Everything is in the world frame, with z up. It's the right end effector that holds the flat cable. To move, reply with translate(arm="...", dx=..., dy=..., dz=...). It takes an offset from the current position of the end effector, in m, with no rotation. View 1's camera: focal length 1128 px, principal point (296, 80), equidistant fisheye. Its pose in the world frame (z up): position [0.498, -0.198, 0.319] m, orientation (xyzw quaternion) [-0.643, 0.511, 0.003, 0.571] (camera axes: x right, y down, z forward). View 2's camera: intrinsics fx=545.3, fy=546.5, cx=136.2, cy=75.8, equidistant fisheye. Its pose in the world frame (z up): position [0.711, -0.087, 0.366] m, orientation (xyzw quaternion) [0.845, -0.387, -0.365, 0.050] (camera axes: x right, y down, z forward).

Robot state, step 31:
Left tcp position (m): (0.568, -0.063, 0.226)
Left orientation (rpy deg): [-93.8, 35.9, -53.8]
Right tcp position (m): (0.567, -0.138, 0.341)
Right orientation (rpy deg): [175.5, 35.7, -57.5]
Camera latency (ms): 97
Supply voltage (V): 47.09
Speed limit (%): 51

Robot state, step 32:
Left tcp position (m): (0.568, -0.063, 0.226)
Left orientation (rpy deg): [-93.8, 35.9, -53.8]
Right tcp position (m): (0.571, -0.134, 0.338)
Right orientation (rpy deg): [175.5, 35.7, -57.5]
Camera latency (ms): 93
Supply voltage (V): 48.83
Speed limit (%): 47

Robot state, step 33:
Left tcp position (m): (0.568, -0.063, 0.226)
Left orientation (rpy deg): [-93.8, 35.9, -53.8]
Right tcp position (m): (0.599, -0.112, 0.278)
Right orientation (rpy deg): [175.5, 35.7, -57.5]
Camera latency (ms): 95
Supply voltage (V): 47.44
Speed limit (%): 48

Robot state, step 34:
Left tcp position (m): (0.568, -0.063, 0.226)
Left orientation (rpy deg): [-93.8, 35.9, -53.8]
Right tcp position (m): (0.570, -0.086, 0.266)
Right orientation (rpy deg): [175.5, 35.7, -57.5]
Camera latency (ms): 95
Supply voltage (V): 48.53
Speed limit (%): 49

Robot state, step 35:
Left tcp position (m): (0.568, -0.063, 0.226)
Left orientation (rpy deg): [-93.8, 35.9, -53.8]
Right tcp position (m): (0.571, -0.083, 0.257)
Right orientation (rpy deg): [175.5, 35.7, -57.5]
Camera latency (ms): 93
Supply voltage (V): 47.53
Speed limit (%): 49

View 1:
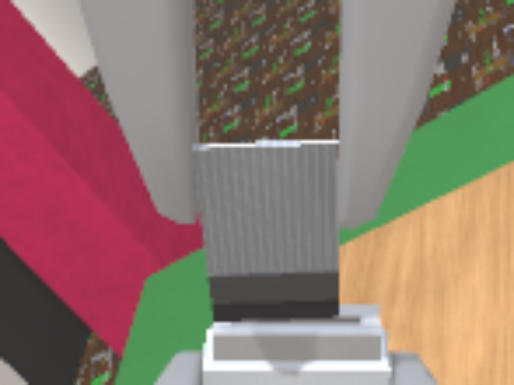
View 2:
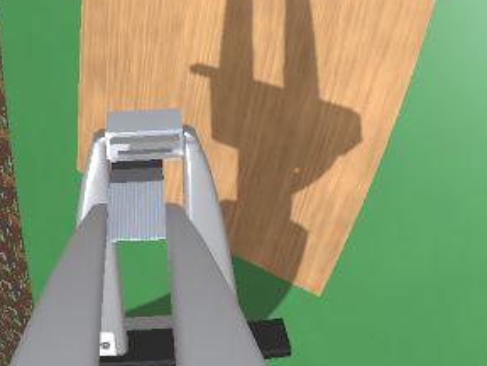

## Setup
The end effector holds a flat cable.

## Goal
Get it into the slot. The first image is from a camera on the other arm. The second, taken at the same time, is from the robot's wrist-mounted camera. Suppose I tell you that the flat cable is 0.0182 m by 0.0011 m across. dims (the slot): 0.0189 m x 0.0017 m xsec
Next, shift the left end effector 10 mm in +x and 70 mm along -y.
translate(arm="left", dx=0.010, dy=-0.070, dz=0.000)

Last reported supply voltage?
47.53 V

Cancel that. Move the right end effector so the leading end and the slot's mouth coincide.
translate(arm="right", dx=0.002, dy=0.000, dz=-0.004)
